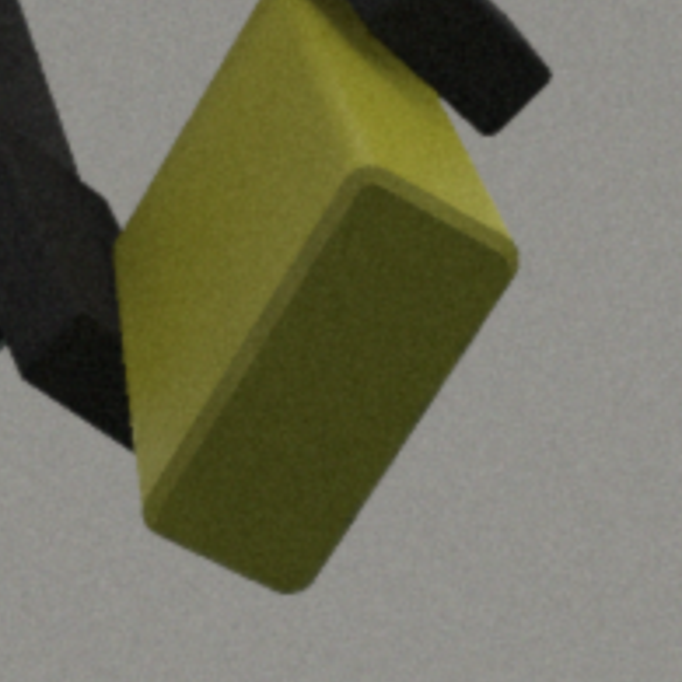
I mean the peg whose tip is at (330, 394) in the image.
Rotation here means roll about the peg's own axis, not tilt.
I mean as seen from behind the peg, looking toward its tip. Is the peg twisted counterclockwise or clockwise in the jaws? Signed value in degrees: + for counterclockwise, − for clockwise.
-14

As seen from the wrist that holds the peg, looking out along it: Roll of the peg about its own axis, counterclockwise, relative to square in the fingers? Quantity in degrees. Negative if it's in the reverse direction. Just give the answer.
-14
